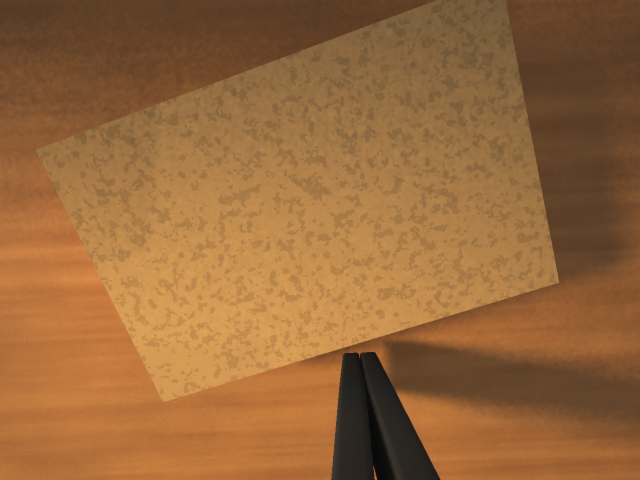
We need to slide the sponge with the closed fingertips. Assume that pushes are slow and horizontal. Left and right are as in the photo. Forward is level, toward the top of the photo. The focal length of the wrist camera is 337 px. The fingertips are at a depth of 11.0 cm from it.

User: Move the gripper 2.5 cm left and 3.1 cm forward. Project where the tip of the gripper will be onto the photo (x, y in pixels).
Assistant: (281, 290)

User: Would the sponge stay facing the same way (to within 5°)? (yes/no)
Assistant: no

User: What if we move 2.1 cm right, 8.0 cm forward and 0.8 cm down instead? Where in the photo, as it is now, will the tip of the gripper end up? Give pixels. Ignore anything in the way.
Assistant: (435, 126)

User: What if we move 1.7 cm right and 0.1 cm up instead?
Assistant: (413, 382)

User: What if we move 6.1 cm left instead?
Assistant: (173, 379)

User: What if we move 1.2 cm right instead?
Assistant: (395, 379)
